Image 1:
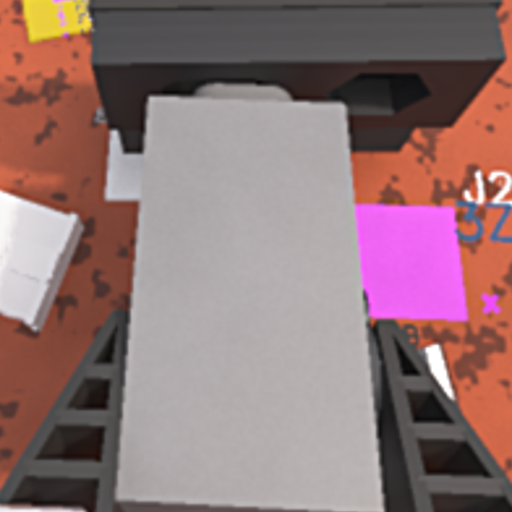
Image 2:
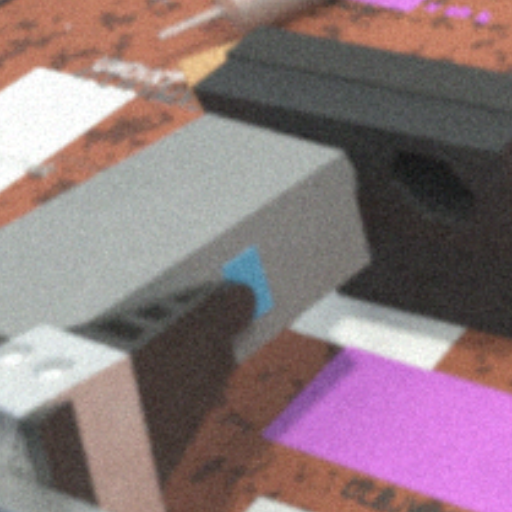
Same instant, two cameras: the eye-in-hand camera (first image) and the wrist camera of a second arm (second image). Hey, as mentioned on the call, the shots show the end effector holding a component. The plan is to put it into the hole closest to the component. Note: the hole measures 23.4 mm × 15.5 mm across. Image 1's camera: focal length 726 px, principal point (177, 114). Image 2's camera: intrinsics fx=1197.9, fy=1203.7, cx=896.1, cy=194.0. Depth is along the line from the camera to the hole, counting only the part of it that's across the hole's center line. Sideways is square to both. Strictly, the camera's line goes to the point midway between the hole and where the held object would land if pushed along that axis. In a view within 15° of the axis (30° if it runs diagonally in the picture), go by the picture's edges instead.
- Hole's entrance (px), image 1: (216, 96)
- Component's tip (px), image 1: (240, 101)
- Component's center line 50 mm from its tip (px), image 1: (241, 349)
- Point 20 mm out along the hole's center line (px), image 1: (218, 189)
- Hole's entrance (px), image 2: (304, 160)
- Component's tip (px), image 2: (320, 168)
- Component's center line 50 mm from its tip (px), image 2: (120, 300)
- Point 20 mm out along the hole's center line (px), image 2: (240, 219)
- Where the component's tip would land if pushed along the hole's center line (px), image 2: (323, 164)
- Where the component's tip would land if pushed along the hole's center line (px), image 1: (240, 96)
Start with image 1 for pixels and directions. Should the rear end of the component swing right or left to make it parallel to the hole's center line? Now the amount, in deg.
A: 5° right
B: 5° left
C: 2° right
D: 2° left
C
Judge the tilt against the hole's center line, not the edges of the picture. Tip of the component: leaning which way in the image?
Right
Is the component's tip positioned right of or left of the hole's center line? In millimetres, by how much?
Right, 5.0 mm
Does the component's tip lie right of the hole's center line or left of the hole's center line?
Right
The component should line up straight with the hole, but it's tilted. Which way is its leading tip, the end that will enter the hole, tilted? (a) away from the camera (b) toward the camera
a
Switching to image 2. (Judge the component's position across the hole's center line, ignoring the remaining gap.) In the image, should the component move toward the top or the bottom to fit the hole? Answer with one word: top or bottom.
top
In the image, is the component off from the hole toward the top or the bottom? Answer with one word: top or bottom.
bottom
